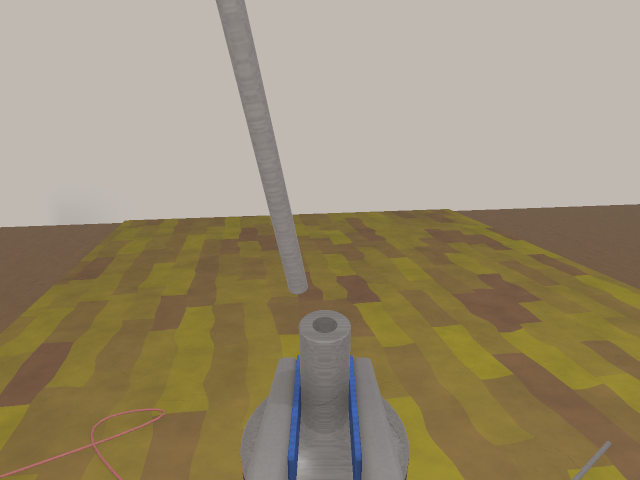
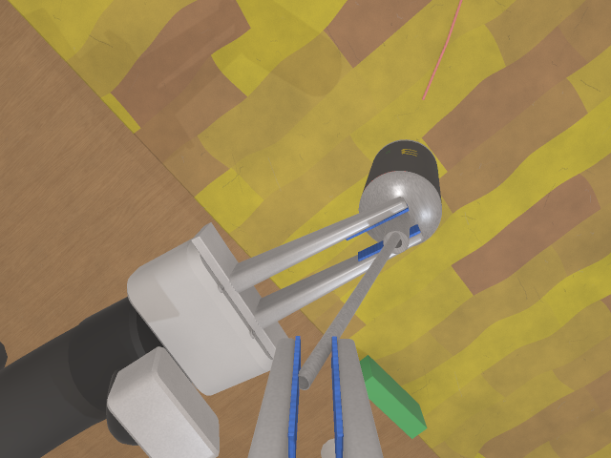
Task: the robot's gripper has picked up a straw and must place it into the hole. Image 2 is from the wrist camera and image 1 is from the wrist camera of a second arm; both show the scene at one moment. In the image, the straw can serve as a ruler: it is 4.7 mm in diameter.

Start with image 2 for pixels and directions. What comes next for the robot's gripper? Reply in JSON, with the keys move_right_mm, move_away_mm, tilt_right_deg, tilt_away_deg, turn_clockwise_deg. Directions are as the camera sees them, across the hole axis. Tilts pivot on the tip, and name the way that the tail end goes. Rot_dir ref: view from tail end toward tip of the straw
{"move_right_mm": 0.4, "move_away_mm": 7.3, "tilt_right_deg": 10, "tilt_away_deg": 4, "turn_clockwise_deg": 0}

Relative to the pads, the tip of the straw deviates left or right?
Right

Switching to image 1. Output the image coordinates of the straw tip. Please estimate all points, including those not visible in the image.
(298, 287)

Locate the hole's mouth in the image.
(324, 324)

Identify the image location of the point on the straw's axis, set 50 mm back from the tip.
(249, 82)

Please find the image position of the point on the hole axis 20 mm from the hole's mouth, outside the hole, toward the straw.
(324, 254)

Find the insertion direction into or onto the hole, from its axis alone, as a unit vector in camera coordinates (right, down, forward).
[0.00, 0.88, 0.48]

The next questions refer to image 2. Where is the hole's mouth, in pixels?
(395, 242)

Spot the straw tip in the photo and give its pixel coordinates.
(395, 236)

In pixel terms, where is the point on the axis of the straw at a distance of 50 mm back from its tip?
(367, 281)

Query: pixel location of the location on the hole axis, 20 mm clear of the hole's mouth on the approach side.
(393, 261)

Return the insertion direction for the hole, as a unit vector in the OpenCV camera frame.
[0.22, -0.41, 0.88]

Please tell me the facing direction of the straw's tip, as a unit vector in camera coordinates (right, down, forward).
[0.38, -0.33, 0.86]

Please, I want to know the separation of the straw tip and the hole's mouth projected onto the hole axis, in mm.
8.5 mm

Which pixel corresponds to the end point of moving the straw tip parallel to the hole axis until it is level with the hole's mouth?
(396, 229)

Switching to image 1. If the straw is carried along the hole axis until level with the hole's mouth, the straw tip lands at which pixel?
(299, 315)

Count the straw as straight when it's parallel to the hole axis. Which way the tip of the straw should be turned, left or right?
It should be turned to the left.

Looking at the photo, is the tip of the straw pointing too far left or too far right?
It's pointing too far right.

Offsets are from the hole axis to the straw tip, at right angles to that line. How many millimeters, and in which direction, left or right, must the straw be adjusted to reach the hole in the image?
6.3 mm, right

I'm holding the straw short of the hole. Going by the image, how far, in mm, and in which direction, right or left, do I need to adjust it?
6.3 mm, right
